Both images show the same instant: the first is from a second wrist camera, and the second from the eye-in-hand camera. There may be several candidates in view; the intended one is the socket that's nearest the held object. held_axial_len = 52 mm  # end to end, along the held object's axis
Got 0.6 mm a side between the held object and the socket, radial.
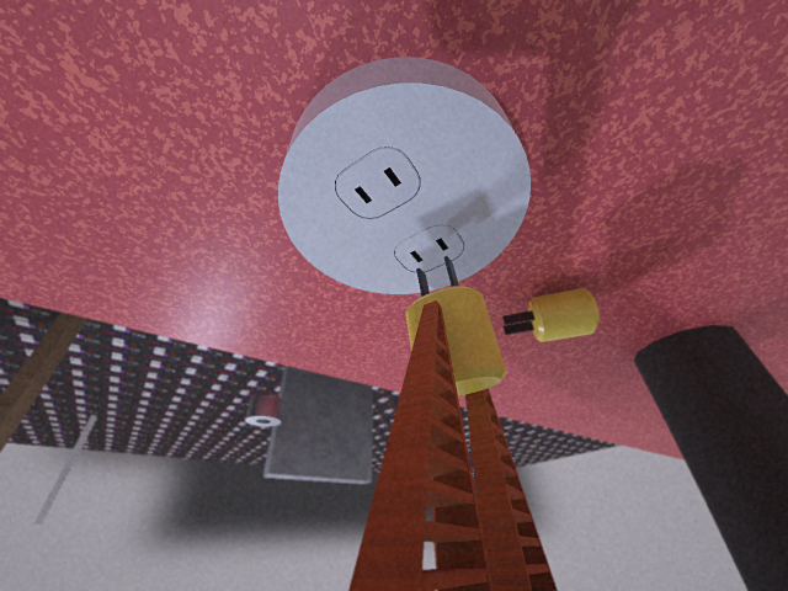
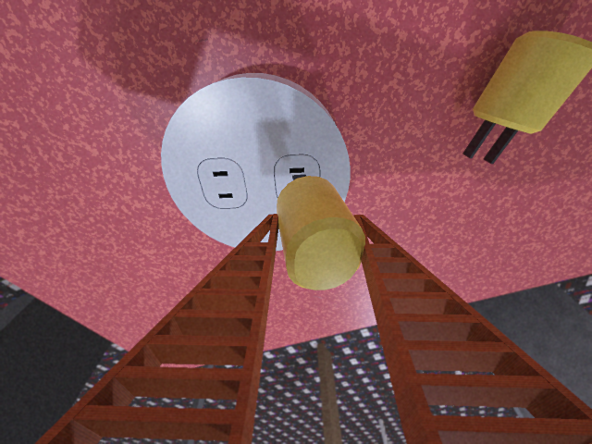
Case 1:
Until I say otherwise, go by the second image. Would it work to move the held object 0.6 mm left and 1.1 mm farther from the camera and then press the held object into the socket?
No. Tilt the held object's tail end 9° left, pivoting on its tip. Roll it 2° counterclockwise, as seen from its tail end. Then make that move, and push it straight in.
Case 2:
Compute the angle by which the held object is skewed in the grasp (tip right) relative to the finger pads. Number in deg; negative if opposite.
-11
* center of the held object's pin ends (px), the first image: x=434, y=265
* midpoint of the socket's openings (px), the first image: x=429, y=250
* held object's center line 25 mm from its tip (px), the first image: x=446, y=318
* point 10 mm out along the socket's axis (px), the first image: x=431, y=267
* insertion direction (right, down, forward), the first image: [-0.03, -0.79, 0.61]
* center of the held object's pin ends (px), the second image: x=298, y=188
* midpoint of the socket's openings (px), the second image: x=297, y=181
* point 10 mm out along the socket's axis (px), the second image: x=297, y=191
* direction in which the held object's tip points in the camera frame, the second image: [-0.17, -0.56, 0.81]
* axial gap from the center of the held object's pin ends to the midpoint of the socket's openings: 8.8 mm
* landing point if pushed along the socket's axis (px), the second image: x=298, y=179
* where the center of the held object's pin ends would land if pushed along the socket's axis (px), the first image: x=432, y=250
